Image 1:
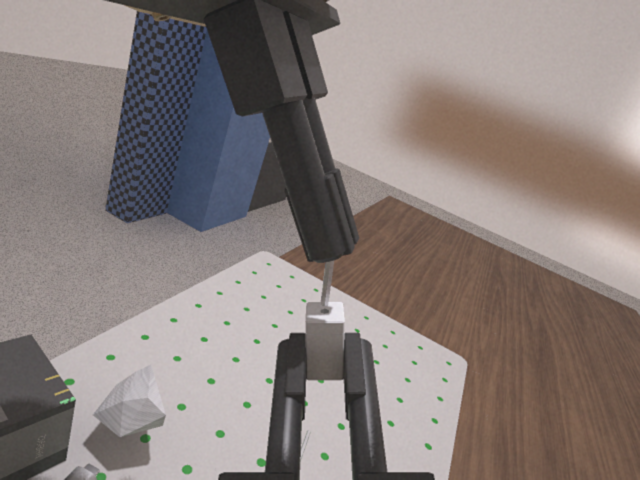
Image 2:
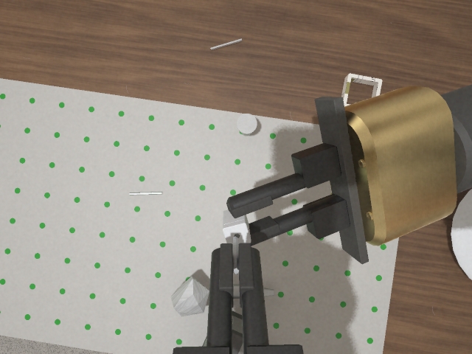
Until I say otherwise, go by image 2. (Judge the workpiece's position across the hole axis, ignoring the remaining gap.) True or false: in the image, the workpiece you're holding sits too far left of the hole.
True
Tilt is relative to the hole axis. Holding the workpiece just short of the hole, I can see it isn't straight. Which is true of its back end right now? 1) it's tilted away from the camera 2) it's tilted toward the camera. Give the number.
2
